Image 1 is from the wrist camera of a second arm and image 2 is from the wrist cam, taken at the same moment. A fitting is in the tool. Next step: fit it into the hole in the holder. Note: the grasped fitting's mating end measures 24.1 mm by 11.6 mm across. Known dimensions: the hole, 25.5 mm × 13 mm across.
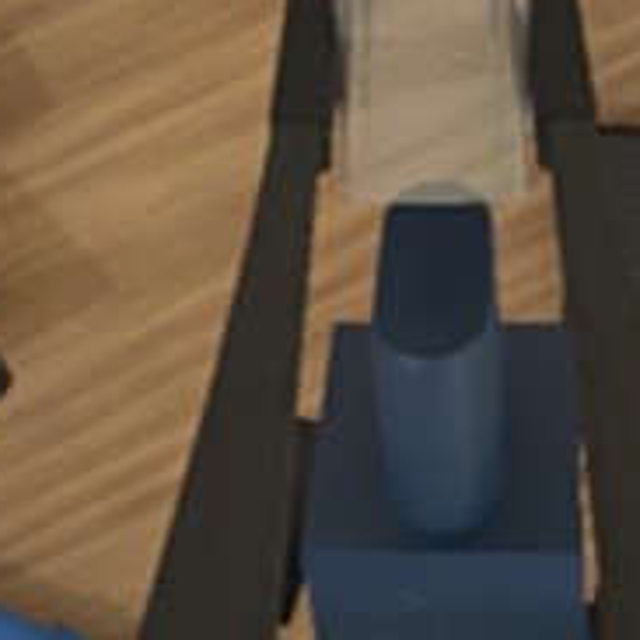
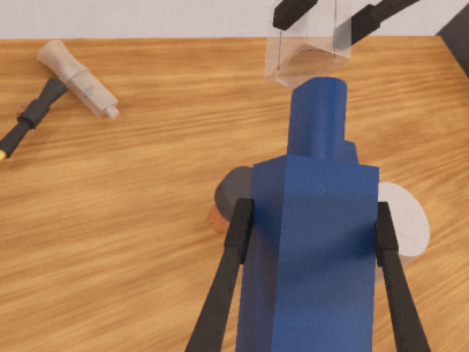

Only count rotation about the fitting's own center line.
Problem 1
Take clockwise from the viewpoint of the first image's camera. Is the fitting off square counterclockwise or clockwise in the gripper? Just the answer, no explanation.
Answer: counterclockwise
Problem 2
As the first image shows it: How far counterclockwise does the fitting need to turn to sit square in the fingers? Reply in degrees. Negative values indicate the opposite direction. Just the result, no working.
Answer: -25
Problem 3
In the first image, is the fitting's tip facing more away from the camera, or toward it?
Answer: toward
